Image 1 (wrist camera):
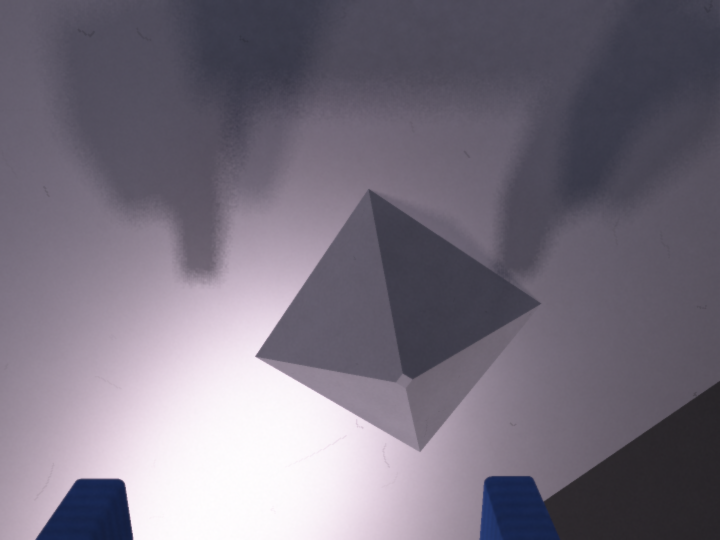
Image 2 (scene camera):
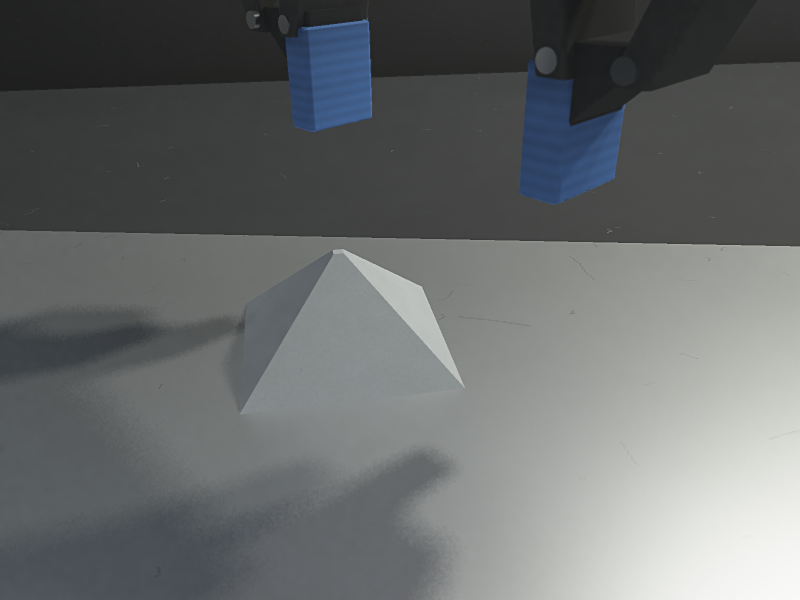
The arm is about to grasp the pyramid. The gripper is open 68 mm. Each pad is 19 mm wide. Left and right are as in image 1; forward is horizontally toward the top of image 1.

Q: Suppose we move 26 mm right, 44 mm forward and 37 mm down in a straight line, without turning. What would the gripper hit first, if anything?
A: Nothing
